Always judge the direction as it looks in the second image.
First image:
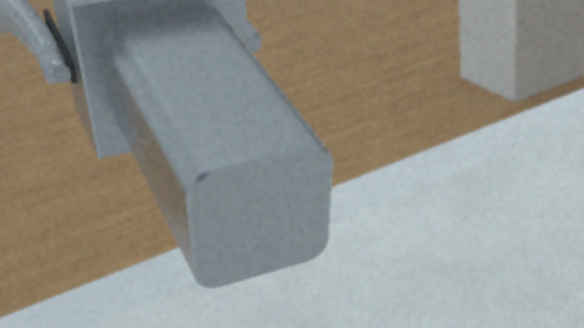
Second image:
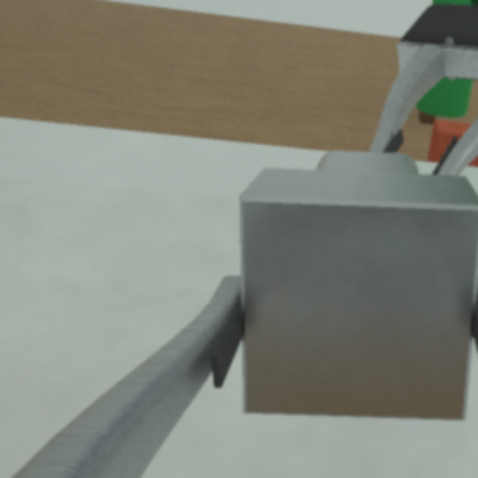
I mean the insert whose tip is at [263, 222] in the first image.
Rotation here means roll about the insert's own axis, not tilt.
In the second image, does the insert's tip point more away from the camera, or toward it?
away
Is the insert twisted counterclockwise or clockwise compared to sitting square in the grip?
clockwise
